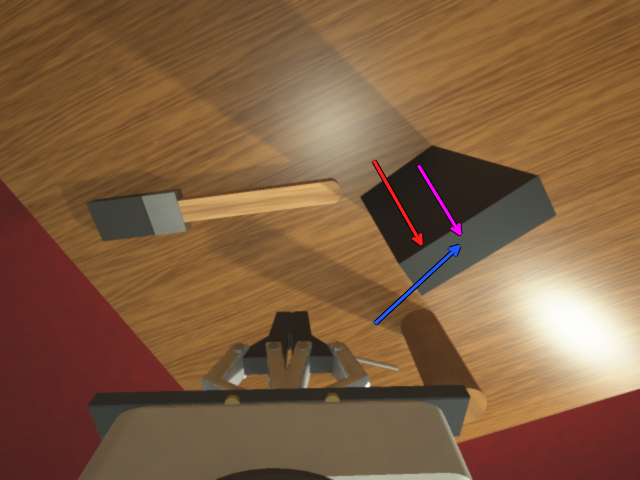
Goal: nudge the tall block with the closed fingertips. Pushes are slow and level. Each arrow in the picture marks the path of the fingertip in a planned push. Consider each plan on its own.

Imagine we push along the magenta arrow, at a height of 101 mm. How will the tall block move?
It starts to tip over.

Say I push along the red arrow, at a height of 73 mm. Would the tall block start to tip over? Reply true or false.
true
